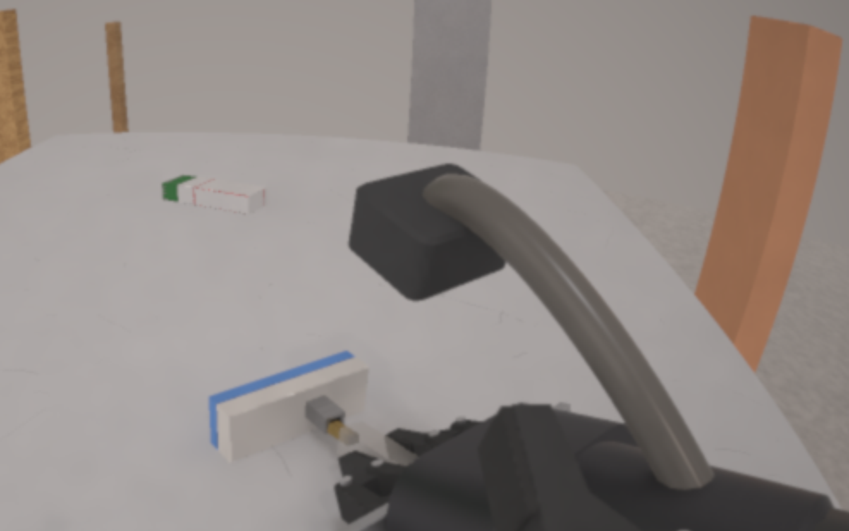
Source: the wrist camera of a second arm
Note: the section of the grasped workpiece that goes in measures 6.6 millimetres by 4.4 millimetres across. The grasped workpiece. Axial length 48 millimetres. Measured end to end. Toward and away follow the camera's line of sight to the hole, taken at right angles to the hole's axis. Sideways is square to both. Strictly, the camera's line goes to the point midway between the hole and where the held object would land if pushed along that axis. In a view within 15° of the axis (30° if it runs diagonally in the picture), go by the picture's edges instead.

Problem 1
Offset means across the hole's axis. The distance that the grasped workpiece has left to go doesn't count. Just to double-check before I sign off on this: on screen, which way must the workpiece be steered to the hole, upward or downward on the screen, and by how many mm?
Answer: Upward, 1.7 mm
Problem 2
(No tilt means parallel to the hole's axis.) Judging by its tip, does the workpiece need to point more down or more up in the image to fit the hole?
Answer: up
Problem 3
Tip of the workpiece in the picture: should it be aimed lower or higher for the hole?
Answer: higher
